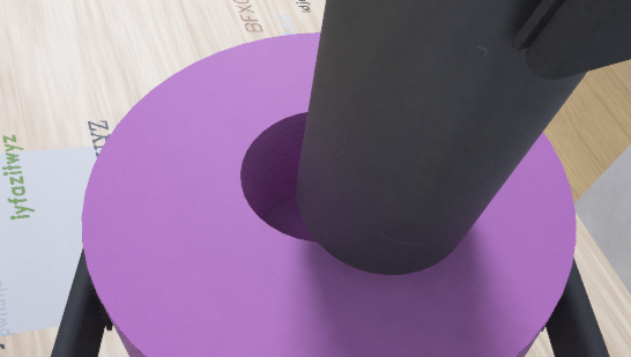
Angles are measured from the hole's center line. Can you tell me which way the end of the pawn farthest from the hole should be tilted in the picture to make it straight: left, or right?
Left
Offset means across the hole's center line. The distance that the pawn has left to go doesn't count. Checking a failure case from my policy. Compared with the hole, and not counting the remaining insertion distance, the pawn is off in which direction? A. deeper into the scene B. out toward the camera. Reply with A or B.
B
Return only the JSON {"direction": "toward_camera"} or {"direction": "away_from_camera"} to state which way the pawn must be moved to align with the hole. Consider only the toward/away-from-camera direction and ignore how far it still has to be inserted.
{"direction": "away_from_camera"}
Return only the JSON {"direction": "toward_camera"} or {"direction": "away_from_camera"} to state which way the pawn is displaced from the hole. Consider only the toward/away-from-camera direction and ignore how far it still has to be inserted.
{"direction": "toward_camera"}
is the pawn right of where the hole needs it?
yes
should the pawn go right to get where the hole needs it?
no
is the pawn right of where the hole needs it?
yes
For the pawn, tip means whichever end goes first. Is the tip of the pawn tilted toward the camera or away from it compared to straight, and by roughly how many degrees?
Away from the camera, 10°
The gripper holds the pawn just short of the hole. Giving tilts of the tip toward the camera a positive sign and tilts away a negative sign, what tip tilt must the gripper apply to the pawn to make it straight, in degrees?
+10°
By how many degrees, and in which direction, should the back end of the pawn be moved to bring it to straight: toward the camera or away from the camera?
10°, away from the camera
